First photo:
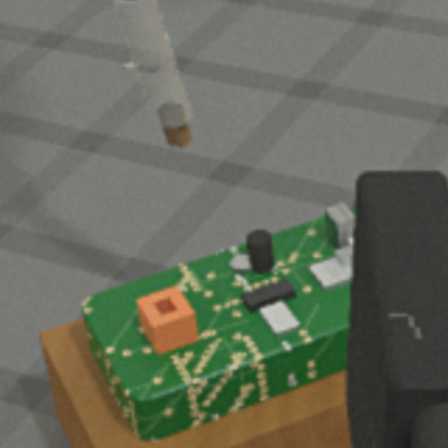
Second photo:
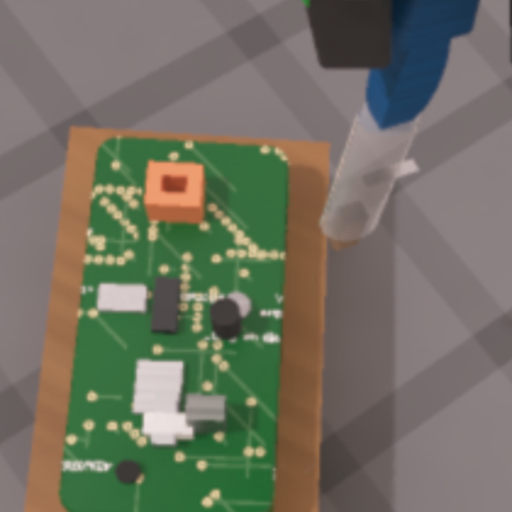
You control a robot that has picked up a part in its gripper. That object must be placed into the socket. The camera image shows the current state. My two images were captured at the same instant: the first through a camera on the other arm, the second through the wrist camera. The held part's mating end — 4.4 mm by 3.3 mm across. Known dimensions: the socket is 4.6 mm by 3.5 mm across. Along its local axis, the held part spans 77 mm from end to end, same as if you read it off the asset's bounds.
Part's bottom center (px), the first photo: (180, 143)
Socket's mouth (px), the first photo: (165, 306)
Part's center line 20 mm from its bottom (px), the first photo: (153, 59)
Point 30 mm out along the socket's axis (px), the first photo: (144, 180)
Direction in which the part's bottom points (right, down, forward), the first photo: [0.26, 0.88, 0.41]
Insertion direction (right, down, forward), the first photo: [0.10, 0.86, 0.50]
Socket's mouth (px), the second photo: (174, 184)
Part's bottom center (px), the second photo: (342, 240)
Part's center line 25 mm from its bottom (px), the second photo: (374, 154)
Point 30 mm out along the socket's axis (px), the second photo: (155, 93)
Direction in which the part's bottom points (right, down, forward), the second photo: [-0.28, 0.42, 0.86]
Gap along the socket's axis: 15.8 mm
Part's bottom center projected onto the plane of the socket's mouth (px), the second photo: (338, 277)
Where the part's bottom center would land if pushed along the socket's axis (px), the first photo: (189, 204)
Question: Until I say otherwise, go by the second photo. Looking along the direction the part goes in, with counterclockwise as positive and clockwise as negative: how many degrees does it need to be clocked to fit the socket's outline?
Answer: -28°
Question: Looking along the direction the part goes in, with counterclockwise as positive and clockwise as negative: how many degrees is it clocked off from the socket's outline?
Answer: 28°
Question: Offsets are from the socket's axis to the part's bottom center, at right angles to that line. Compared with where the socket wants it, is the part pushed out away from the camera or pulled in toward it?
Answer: Pulled in
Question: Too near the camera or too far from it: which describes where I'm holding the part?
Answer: Too near the camera.
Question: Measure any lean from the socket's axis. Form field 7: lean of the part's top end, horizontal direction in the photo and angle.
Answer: Right, 9°
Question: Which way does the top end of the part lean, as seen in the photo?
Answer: Right
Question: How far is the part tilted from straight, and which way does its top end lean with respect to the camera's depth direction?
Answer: 5 degrees, top end away from the camera
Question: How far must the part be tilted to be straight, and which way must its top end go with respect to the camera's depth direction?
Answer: 5 degrees, top end toward the camera
